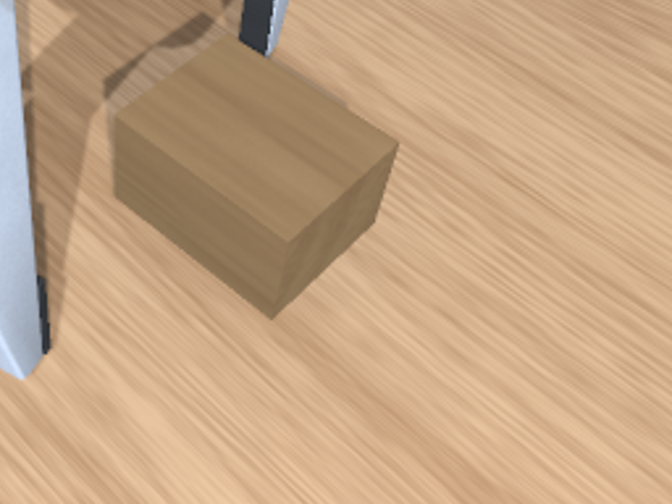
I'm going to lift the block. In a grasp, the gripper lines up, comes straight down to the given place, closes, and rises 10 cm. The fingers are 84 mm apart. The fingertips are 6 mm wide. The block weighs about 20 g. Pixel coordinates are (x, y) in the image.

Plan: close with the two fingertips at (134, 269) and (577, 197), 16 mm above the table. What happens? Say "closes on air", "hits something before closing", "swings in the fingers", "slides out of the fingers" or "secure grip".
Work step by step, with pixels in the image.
Way in: clear.
The fingers overlap it by 8 mm from their tips.
They meet a corner or a slope.
That's too steep for friction to hold.
Answer: slides out of the fingers
